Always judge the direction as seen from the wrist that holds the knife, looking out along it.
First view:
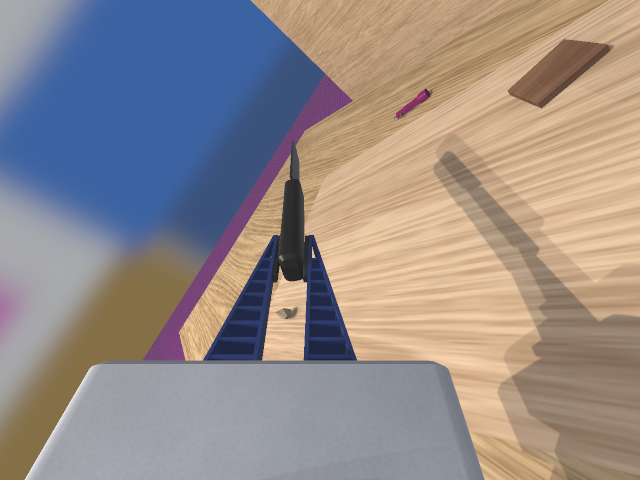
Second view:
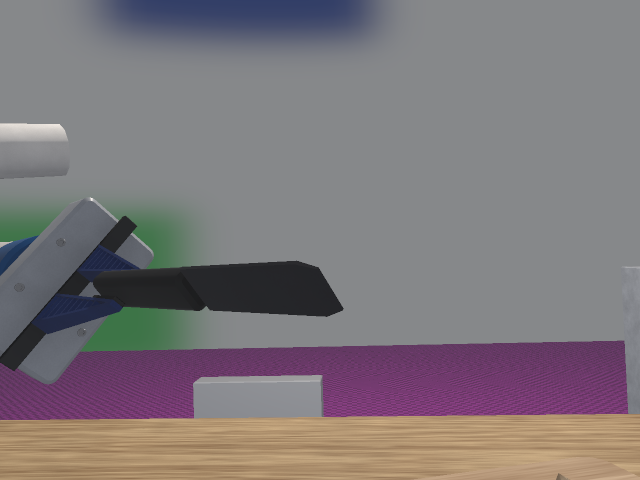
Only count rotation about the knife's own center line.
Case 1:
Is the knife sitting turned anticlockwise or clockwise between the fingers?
anticlockwise
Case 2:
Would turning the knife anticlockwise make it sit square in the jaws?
no
